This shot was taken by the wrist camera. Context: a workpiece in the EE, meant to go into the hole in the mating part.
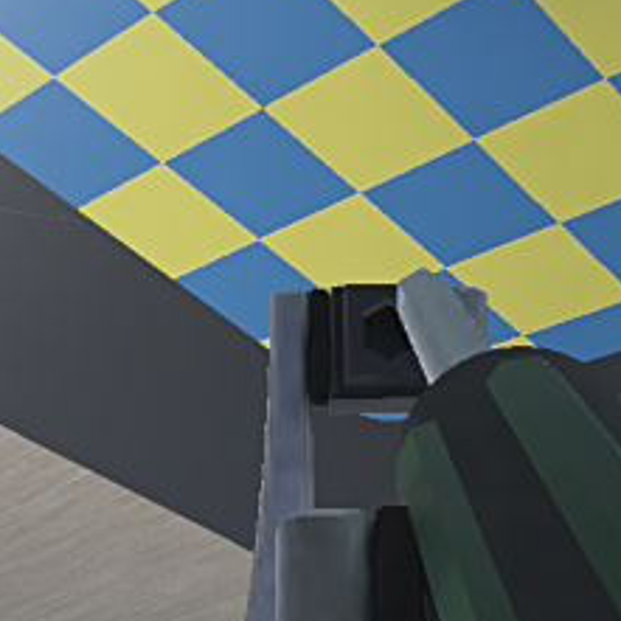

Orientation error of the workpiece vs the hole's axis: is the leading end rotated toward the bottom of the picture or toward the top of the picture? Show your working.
Leading end at (421, 294)
50 mm back along its center line: (488, 415)
If it were straight, that would be at (488, 147)
The difference has a component of 258.1 px toward the bottom of the picture
At about 13.93 px/mm, that's 258.1 / 13.93 = 18.5 mm
Its rear end leans asin(18.5 / 50) = 22° that way, so its leading end points toward the top of the picture
Answer: Up

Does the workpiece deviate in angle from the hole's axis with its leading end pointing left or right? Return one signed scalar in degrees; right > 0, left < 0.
-1

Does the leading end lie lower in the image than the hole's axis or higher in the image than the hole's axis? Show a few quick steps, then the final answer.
Leading end at (421, 294), hole at (388, 329)
Gap along the axis ≈ 27.4 mm
Pushed straight in, it lands at (400, 341)
Its miss has a component of 12.0 px toward the bottom of the picture
Scale that way ≈ 8.16 px/mm
Offset = 12.0 / 8.16 = 1.5 mm
Answer: Lower

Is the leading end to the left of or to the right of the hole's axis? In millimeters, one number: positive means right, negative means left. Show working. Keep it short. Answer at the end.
Leading end at (421, 294), hole at (388, 329)
Gap along the axis ≈ 27.4 mm
Pushed straight in, it lands at (400, 341)
Its miss has a component of 12.3 px right
Scale that way ≈ 8.18 px/mm
Offset = 12.3 / 8.18 = 1.5 mm
Answer: 1.5

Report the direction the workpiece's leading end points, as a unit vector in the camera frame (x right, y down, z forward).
[0.00, -0.36, 0.93]

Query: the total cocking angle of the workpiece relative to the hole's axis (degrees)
22
